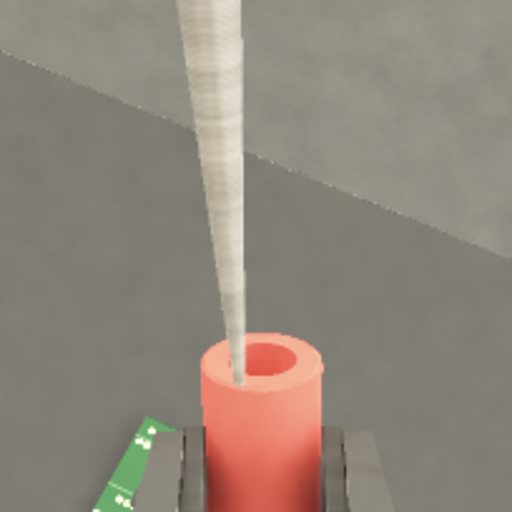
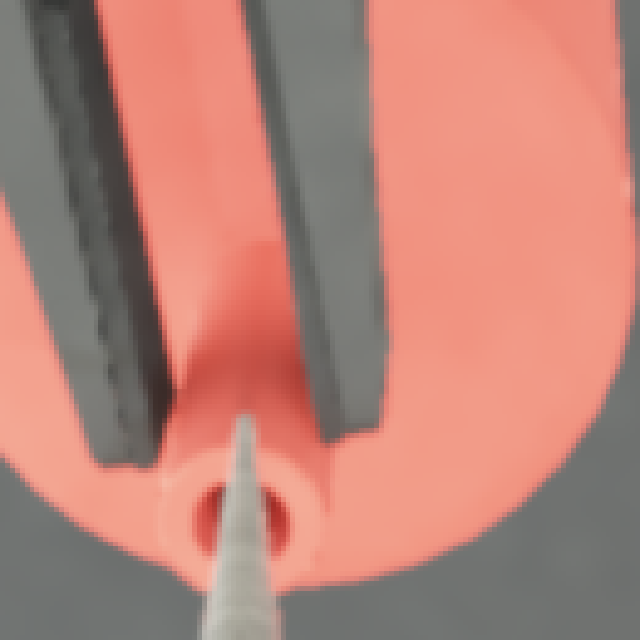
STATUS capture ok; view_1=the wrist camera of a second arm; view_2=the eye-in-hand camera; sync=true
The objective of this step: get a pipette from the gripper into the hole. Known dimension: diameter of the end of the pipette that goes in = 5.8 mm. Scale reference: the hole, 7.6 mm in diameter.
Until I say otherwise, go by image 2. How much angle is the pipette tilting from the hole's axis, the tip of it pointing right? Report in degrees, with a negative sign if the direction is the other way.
-3

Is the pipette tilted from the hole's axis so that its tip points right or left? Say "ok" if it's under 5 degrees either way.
ok

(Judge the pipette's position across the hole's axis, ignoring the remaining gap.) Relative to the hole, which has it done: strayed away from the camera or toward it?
toward

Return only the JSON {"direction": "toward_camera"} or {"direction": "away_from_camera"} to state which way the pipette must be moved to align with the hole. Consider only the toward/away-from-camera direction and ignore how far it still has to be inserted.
{"direction": "away_from_camera"}
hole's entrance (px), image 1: (261, 359)
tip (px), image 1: (239, 383)
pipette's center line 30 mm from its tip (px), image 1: (216, 92)
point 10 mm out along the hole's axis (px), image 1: (260, 272)
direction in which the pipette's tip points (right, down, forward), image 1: [0.06, 0.86, 0.51]
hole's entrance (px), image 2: (241, 525)
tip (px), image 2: (245, 420)
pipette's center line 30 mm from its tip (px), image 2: (241, 617)
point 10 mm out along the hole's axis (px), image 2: (232, 587)
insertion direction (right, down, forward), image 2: [0.06, -0.54, 0.84]
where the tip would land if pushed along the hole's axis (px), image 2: (247, 407)
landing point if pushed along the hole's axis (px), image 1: (239, 402)

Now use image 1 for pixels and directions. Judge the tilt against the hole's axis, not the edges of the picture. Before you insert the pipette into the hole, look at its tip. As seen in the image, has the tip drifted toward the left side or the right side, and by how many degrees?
The right side, 3 degrees

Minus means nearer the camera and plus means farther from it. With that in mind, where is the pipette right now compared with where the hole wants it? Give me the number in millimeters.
-9.4 mm

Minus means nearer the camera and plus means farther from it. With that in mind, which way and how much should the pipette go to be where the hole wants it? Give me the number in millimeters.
+9.4 mm
